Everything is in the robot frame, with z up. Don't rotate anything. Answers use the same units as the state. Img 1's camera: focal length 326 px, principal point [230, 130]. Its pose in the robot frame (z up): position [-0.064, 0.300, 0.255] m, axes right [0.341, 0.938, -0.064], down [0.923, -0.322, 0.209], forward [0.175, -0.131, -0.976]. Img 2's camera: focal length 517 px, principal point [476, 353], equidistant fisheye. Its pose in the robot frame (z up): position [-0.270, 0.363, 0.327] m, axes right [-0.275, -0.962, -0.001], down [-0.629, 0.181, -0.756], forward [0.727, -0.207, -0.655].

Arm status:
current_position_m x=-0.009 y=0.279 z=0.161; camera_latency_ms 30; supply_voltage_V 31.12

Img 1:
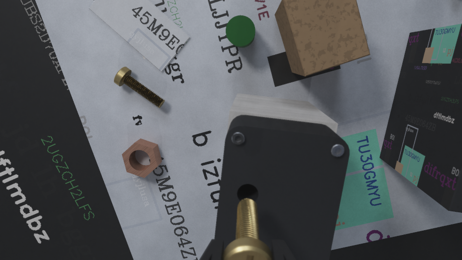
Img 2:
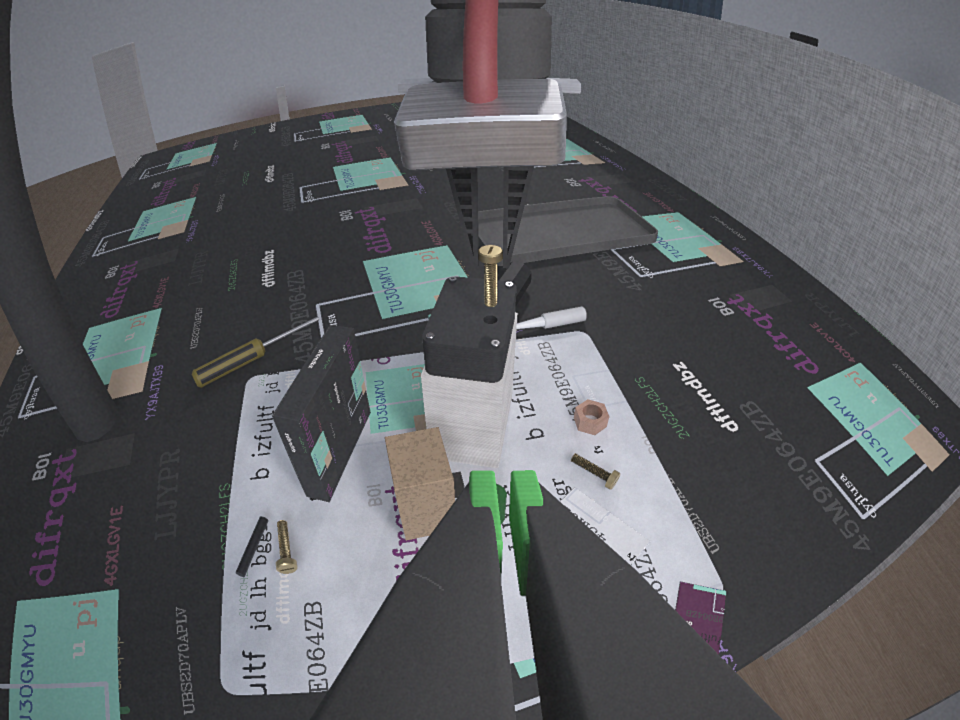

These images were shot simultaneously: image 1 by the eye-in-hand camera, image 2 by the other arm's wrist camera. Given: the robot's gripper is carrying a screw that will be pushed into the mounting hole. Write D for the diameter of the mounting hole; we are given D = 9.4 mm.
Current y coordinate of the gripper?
0.279 m
